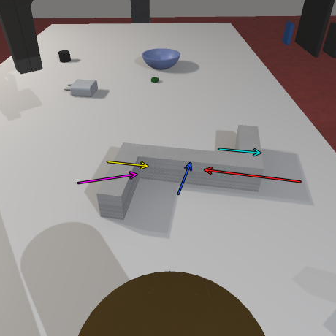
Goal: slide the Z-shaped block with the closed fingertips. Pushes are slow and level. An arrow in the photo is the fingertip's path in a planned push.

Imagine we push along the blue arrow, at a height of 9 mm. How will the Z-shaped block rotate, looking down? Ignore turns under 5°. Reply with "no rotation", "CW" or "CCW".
no rotation
